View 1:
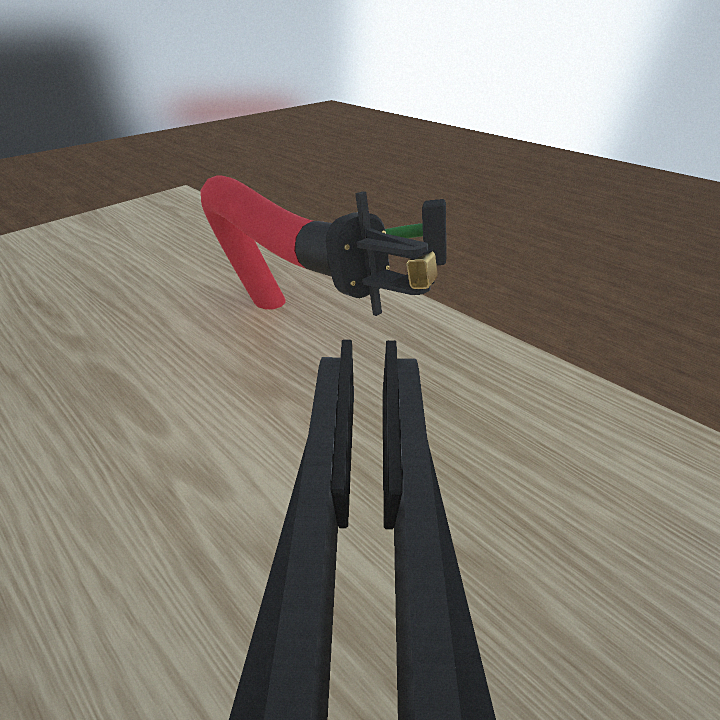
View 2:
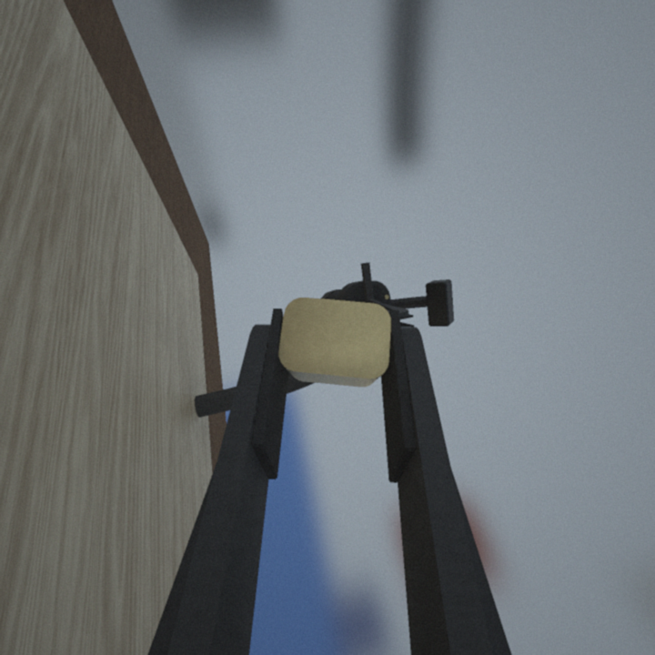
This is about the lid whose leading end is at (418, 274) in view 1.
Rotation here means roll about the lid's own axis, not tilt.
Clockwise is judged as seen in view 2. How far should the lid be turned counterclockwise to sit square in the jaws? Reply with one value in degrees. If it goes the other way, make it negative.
4
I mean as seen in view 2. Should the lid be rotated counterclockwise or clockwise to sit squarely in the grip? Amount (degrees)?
4° counterclockwise
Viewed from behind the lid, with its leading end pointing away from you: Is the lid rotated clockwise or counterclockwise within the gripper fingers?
clockwise
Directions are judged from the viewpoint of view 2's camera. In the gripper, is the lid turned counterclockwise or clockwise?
clockwise
